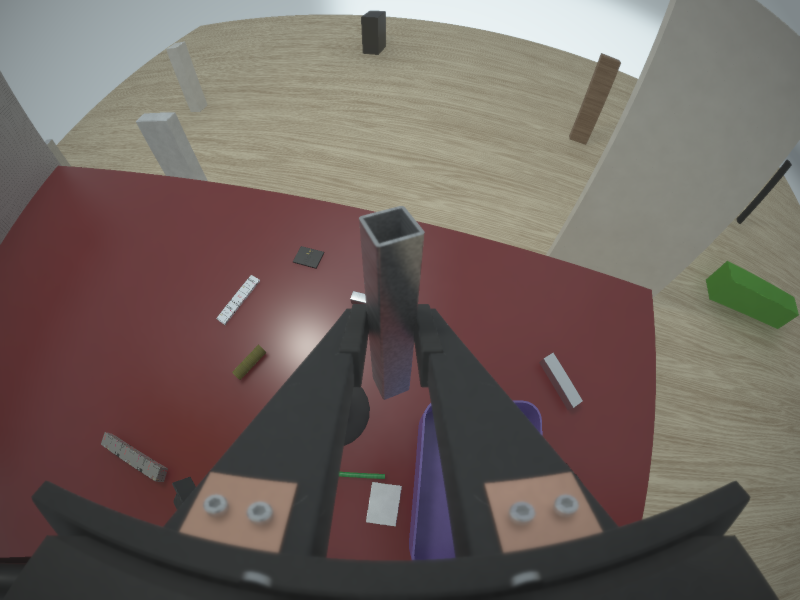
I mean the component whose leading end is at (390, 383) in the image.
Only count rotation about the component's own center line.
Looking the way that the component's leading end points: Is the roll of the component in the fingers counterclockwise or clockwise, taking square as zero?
Counterclockwise

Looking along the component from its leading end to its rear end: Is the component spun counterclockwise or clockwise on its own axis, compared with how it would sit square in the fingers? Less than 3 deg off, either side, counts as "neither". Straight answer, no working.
Clockwise

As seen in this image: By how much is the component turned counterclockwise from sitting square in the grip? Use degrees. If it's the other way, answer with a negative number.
24
